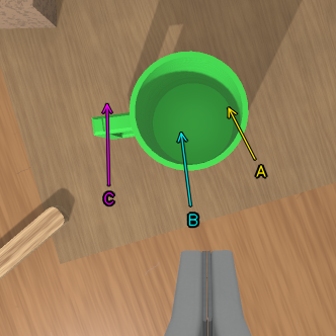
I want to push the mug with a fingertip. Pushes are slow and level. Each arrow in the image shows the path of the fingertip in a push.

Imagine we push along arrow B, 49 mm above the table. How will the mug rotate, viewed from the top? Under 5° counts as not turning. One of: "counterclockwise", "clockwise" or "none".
none
